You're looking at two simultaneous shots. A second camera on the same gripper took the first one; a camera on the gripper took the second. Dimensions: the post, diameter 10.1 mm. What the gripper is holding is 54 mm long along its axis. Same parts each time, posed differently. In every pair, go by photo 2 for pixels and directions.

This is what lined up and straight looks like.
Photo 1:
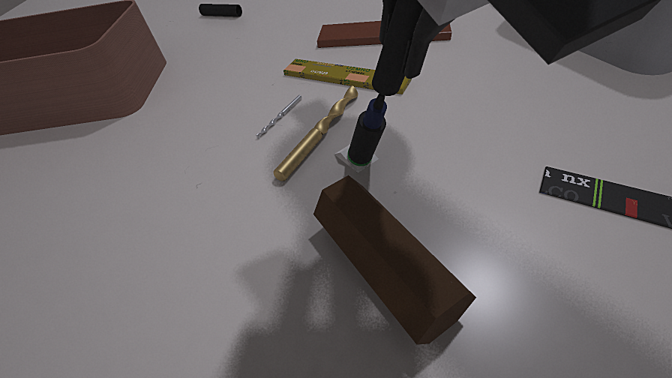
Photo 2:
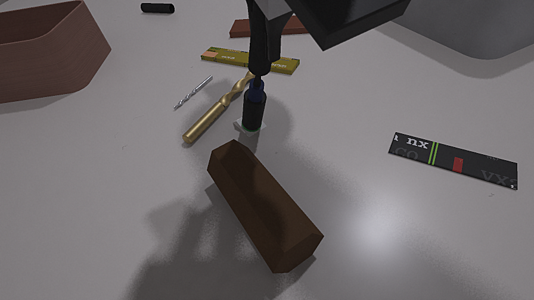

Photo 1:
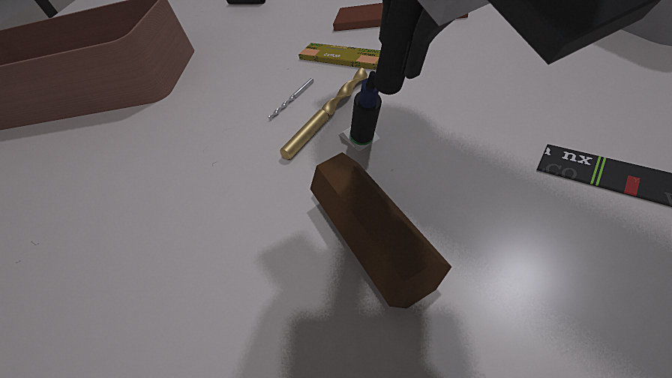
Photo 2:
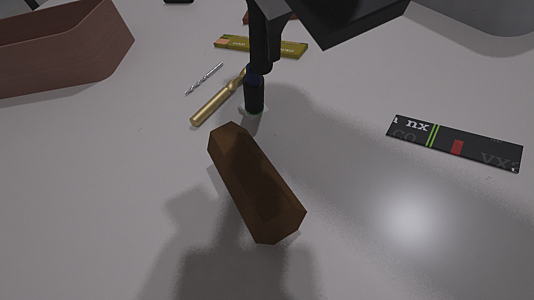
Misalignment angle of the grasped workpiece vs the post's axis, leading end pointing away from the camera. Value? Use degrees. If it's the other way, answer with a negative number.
1.7
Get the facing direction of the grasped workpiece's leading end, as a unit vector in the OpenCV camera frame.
[-0.03, 0.35, 0.94]

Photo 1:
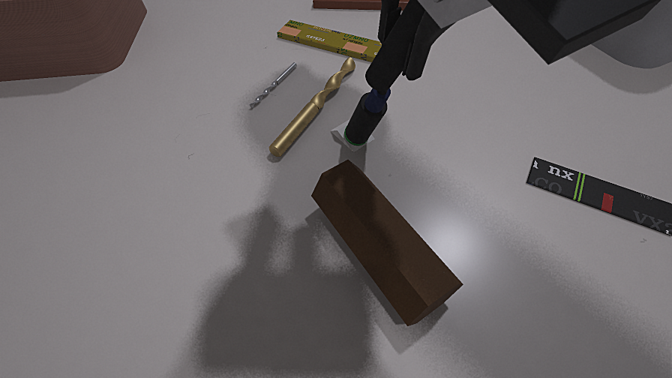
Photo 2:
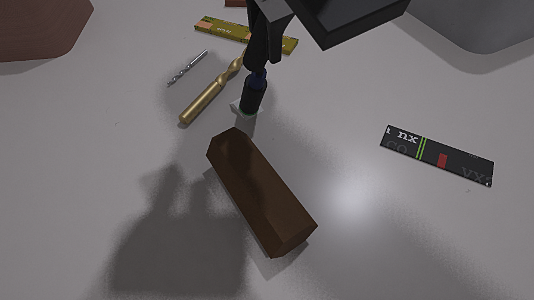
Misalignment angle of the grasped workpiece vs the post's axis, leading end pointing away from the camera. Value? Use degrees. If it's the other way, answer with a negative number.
-3.5
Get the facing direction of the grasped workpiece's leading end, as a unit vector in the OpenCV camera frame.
[-0.30, 0.31, 0.90]
